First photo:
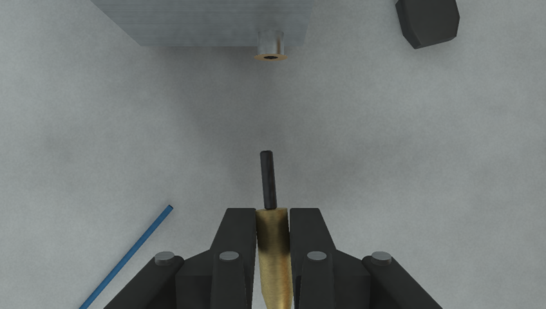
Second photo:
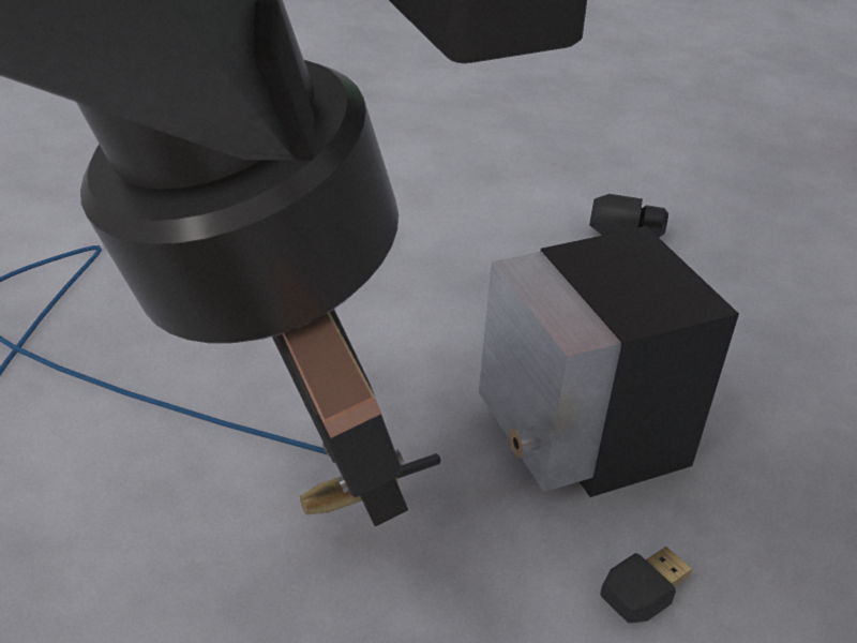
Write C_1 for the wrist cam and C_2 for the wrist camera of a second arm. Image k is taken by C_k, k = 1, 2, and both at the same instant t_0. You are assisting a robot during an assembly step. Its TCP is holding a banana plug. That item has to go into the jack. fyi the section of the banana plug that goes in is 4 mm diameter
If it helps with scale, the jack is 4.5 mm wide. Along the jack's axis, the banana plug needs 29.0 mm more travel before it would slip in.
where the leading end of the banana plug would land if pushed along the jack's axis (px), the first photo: [266, 56]
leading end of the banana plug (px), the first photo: [266, 150]
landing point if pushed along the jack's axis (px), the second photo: [514, 437]
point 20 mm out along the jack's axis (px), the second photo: [464, 457]
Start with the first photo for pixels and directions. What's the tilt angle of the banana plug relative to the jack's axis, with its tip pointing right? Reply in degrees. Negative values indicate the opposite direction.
-5
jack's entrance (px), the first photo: [270, 57]
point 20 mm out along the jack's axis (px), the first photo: [270, 121]
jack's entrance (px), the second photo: [516, 443]
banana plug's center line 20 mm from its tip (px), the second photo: [386, 476]
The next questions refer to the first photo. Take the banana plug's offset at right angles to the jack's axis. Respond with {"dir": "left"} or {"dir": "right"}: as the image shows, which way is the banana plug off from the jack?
{"dir": "left"}
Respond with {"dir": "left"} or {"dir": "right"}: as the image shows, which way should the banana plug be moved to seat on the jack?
{"dir": "right"}
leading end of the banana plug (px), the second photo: [439, 458]
